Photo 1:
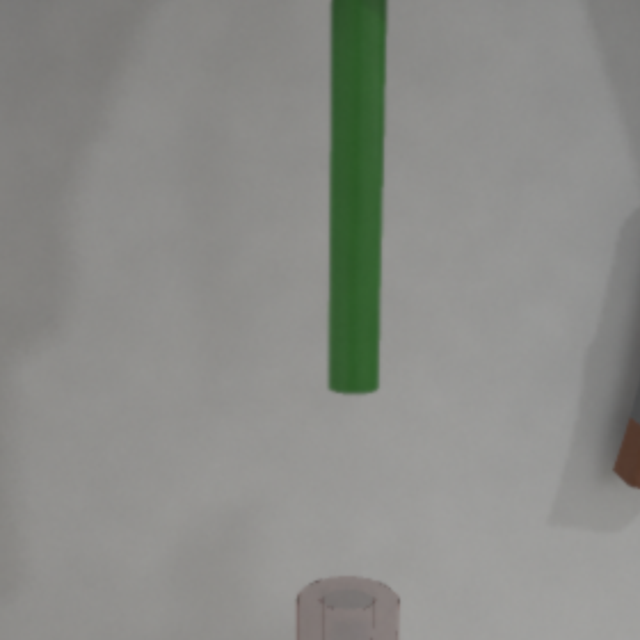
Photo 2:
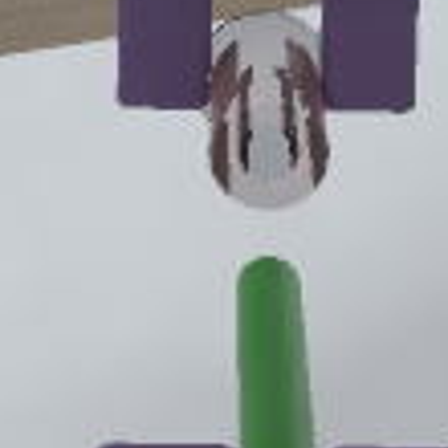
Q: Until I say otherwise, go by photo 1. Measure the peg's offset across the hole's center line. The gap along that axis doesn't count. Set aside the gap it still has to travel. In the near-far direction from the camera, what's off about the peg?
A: It's too far from the camera.
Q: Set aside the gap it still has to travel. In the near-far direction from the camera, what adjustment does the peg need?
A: Move it nearer the camera.
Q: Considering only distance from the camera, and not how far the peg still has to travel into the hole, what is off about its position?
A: It is too far from the camera
